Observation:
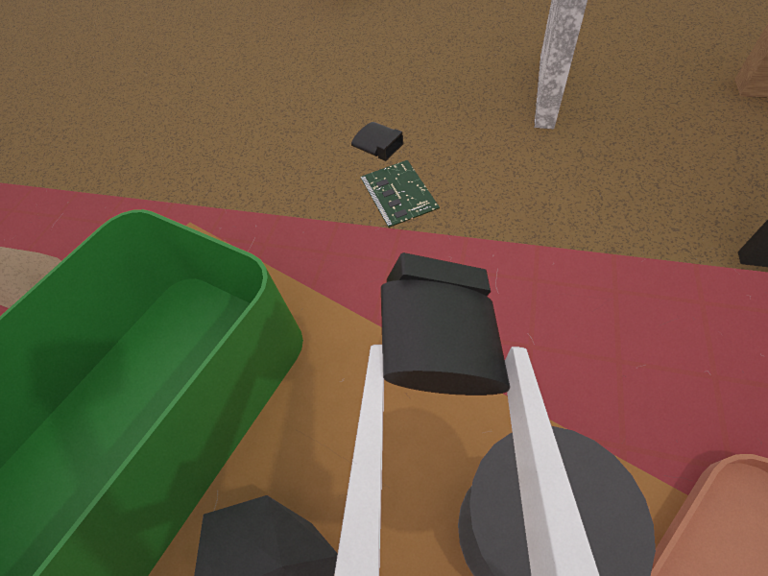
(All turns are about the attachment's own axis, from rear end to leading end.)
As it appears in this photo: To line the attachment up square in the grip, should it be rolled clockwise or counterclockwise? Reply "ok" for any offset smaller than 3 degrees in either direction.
Counterclockwise
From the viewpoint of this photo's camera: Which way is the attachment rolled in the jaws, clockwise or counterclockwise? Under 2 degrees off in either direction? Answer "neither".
Clockwise
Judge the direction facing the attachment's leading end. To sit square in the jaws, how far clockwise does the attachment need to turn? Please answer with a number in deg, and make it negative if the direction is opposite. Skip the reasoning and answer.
+19.0
